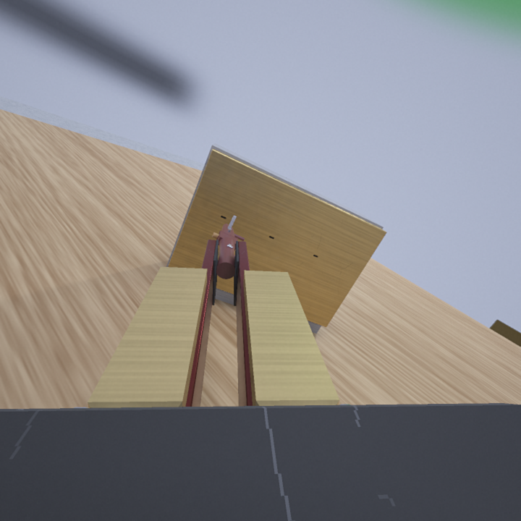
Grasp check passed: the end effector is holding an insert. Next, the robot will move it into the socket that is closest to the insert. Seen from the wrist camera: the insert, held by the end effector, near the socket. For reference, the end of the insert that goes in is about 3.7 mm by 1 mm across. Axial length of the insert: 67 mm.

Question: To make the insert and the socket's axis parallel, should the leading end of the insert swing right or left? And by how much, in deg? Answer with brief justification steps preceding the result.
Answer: Leading end at [227, 225]
50 mm back along its center line: [226, 255]
If it were straight, that would be at [226, 255]
The difference has a component of 0.0 px right
At about 2.16 px/mm, that's 0.0 / 2.16 = 0.0 mm
Its rear end leans asin(0.0 / 50) = 0° that way
Answer: 0 deg
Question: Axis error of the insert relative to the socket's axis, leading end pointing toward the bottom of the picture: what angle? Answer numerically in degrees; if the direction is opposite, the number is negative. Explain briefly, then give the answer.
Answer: Leading end at [227, 225]
50 mm back along its center line: [226, 255]
If it were straight, that would be at [226, 255]
The difference has a component of 0.0 px toward the bottom of the picture
At about 1.99 px/mm, that's 0.0 / 1.99 = 0.0 mm
Its rear end leans asin(0.0 / 50) = 0° that way
Answer: 0
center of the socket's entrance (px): [223, 217]
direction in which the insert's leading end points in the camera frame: [-0.09, -0.39, 0.92]
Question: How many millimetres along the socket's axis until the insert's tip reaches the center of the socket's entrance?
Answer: Unclear when looking along the axis: roughly 5 to 27 mm. A look from the side would settle it.
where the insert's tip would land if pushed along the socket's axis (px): [228, 215]
